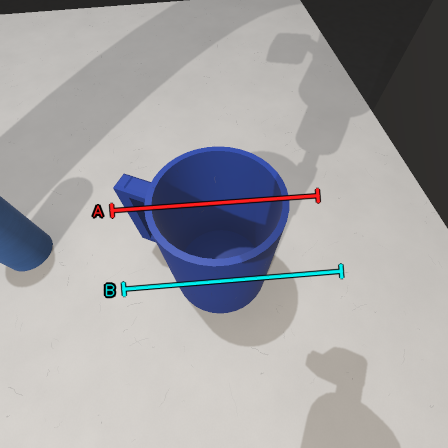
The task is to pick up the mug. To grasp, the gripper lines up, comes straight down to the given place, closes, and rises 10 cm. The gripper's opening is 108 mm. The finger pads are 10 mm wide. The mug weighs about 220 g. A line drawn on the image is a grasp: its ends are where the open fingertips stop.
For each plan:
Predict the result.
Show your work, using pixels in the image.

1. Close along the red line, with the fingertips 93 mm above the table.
Open fingertips: [112, 210] and [317, 195]
Way in: clear.
The fingers overlap it by 5 mm from their tips.
Width at the pads: 72 mm
Once gripped, the pads press on it head-on.
Weight: about 220 g
Center of mass: [210, 242], 3 mm horizontally from the middle of where it's gripped
The pads can hold that.
Answer: It's held firmly, and lifts cleanly.
